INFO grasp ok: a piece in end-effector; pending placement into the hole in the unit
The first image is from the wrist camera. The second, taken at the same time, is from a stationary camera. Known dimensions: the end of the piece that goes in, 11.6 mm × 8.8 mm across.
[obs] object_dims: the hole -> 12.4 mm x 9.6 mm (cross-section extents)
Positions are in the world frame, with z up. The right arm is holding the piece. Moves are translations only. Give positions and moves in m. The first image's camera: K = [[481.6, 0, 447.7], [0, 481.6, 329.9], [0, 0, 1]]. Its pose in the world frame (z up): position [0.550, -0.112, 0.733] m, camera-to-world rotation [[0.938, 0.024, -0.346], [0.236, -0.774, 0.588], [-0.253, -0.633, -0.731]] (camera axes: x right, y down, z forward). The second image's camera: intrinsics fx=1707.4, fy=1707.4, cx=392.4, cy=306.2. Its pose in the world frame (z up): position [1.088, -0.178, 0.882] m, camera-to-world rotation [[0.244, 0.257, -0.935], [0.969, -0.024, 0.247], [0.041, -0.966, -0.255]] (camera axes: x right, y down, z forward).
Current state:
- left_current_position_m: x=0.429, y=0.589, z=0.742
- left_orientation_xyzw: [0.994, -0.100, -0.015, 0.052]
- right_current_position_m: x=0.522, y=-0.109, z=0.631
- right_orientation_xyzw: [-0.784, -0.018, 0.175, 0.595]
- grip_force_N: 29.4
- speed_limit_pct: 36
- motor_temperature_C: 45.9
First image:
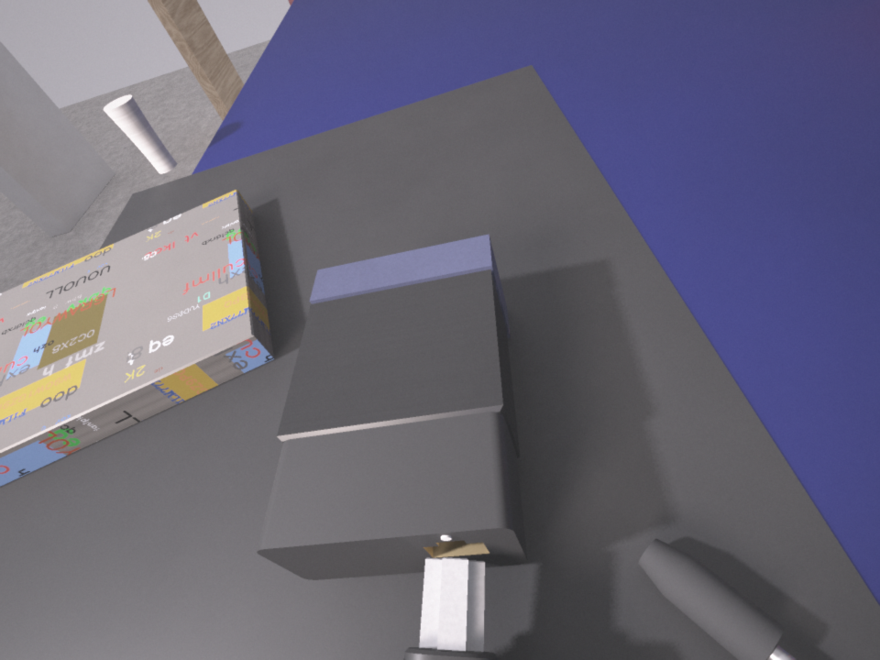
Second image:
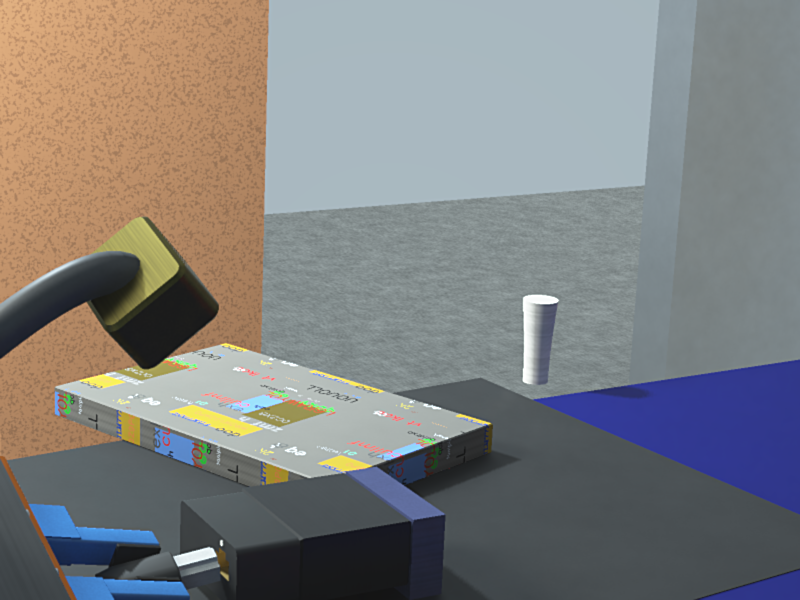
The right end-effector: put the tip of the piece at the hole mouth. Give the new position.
x=0.522, y=-0.107, z=0.630
